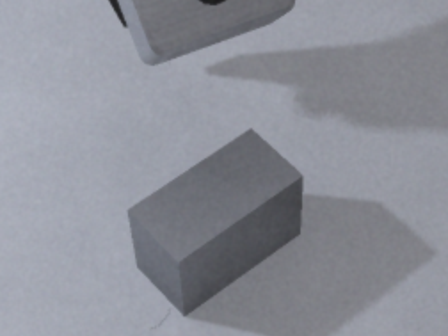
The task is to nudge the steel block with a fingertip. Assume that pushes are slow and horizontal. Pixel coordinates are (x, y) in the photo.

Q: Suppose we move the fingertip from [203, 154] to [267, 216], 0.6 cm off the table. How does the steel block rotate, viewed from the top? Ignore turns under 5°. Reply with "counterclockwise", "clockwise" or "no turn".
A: clockwise
